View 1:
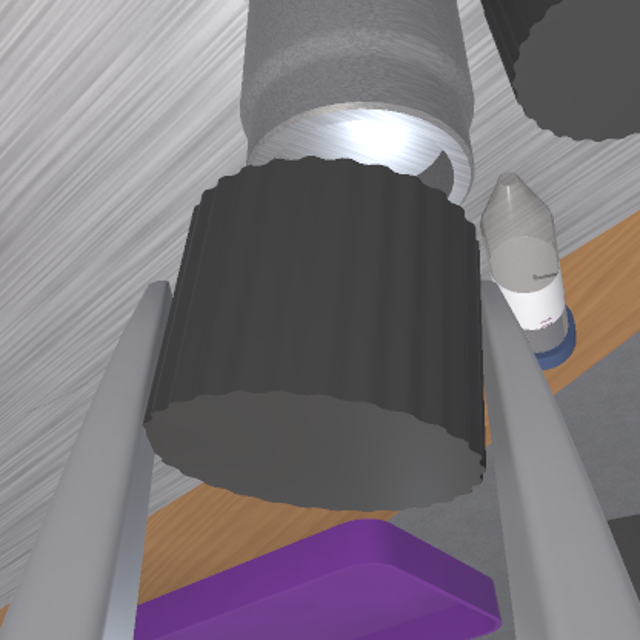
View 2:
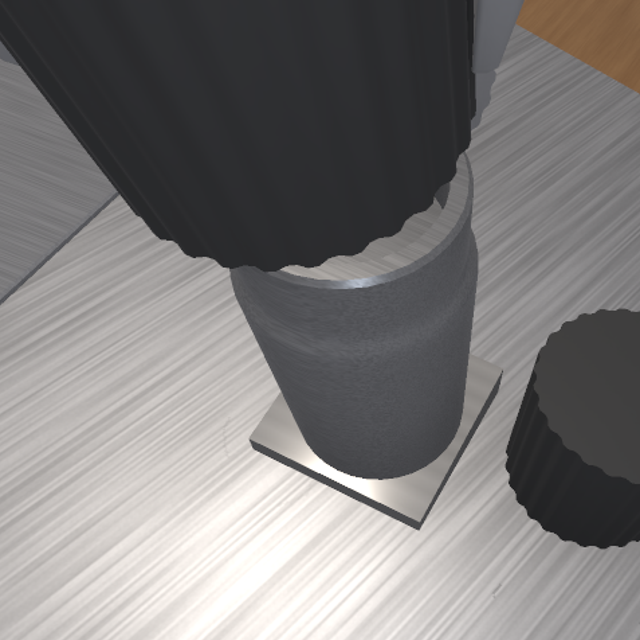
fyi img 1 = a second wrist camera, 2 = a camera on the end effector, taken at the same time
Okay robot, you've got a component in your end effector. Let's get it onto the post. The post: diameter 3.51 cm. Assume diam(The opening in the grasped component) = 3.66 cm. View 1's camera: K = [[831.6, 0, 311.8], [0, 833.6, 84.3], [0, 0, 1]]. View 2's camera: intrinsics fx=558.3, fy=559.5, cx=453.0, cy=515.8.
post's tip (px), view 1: [359, 183]
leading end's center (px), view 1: [333, 242]
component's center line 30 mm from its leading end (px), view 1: [311, 455]
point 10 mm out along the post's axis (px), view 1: [362, 239]
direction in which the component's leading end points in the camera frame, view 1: [0.11, -0.74, 0.66]
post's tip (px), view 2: [341, 176]
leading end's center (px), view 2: [292, 115]
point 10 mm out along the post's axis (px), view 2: [328, 98]
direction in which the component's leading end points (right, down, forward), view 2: [0.06, 0.26, 0.96]
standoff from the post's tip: 9.4 mm
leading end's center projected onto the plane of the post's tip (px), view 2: [309, 187]
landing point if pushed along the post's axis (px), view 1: [332, 191]
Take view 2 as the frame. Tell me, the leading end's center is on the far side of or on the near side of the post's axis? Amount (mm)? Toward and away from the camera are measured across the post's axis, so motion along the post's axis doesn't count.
near side, 1.1 mm
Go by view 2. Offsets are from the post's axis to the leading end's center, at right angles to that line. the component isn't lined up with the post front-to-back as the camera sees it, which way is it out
forward, toward the camera
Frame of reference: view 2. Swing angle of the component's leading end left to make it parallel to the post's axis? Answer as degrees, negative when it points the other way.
6
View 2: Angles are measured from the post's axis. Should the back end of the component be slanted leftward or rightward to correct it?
It should be slanted rightward.
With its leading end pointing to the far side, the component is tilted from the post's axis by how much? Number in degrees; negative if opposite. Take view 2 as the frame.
2
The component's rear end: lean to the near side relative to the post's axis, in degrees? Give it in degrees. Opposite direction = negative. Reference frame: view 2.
2
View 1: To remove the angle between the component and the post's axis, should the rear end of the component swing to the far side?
no
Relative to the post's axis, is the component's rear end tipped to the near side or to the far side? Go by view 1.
far side
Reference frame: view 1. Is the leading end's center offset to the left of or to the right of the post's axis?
left
